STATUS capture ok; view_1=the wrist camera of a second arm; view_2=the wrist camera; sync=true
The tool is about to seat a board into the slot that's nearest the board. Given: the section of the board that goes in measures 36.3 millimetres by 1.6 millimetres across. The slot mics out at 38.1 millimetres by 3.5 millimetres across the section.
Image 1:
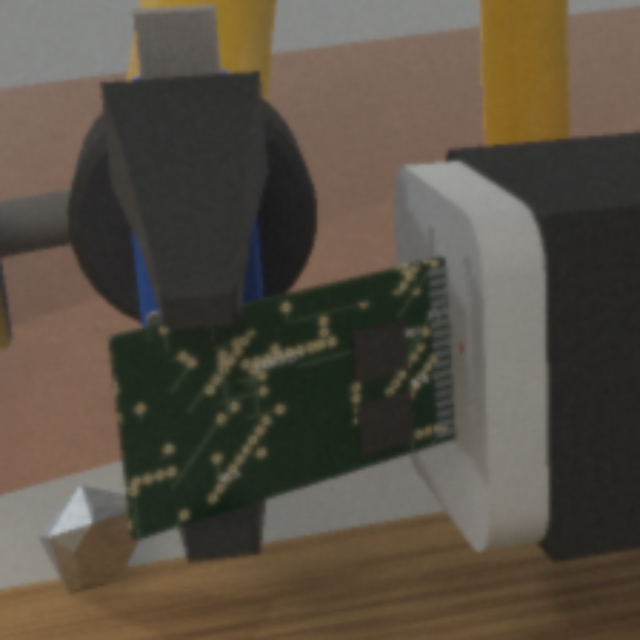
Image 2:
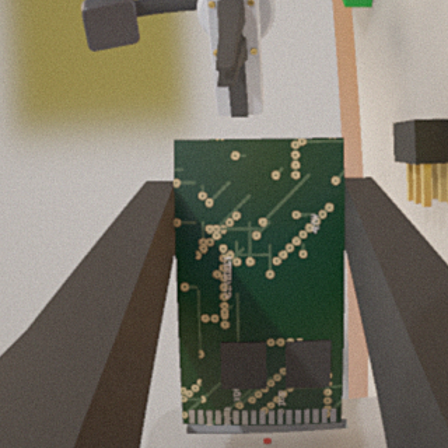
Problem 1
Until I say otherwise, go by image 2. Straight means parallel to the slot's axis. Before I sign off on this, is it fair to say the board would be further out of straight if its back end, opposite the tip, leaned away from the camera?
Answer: Yes
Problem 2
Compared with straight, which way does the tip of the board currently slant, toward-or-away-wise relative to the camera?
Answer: Toward the camera
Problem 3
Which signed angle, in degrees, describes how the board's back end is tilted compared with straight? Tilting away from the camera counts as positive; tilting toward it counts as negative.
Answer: +17°
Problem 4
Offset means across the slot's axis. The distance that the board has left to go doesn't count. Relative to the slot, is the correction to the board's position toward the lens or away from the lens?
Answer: Away from the lens
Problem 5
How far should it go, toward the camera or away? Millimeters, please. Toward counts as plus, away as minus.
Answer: -2.1 mm
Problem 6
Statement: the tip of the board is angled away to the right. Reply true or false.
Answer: false
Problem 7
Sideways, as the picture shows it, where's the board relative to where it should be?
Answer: Too far left
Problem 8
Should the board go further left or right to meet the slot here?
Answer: right
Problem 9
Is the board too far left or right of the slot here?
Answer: left
